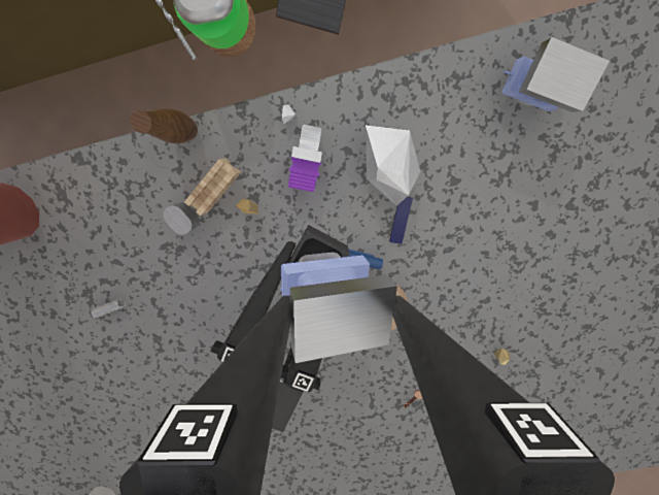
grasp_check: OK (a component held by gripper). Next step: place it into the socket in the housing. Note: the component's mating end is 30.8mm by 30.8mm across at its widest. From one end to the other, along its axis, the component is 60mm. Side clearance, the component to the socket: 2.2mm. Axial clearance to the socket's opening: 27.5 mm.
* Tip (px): [318, 271]
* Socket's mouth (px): [316, 263]
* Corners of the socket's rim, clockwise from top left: [307, 234], [346, 254], [325, 289], [288, 271]
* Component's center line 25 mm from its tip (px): [328, 290]
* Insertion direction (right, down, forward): [-0.01, -0.28, 0.96]
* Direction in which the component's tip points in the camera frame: [-0.28, -0.43, 0.86]
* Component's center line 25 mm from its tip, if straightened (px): [318, 285]
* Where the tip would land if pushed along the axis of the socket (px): [319, 259]
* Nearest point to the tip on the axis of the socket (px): [315, 275]
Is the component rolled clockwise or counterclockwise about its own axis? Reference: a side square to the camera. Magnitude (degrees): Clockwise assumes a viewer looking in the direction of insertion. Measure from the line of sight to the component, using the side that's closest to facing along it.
24° clockwise
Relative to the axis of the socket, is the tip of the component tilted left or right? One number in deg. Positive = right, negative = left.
-16
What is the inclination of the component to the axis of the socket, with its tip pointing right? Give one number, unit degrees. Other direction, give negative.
-16
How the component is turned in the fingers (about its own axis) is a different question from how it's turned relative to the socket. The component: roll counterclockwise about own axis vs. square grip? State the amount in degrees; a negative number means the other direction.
-1
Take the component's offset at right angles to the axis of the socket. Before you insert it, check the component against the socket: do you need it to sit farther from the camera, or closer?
Farther
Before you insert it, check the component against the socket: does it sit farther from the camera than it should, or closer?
Closer
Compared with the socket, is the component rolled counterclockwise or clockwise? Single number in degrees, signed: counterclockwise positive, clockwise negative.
29
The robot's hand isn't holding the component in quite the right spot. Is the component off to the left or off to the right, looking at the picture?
It's off to the right.
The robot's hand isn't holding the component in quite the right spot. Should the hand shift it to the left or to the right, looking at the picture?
It should shift it to the left.
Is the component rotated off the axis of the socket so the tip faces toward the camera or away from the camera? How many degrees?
9° toward
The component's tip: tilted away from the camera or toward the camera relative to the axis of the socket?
Toward
